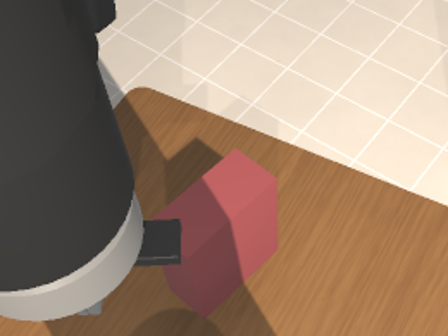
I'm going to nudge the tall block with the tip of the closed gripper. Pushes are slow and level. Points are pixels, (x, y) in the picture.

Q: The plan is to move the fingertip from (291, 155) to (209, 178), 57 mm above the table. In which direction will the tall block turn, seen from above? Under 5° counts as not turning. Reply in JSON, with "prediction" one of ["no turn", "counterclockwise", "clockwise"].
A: {"prediction": "counterclockwise"}
